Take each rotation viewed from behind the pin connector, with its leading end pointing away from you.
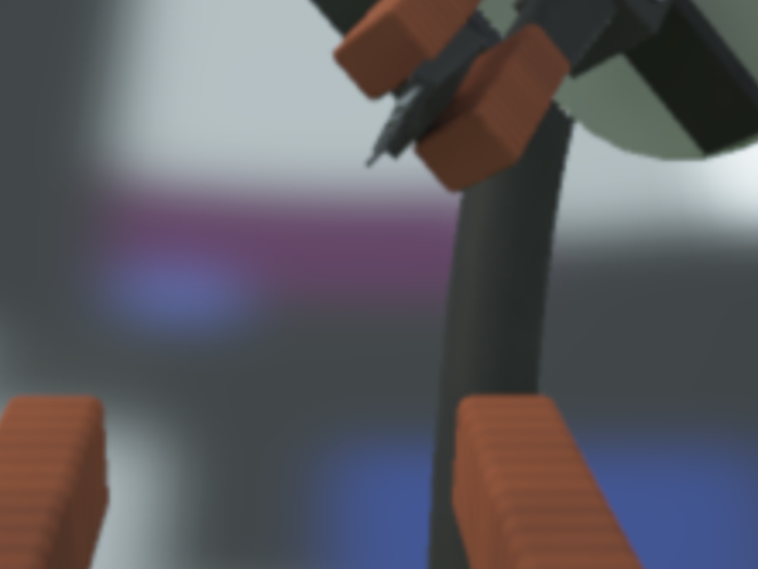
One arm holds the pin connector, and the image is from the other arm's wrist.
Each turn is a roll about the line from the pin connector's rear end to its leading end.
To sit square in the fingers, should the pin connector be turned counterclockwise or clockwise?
Counterclockwise
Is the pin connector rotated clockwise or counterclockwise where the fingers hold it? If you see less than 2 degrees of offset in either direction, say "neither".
Clockwise
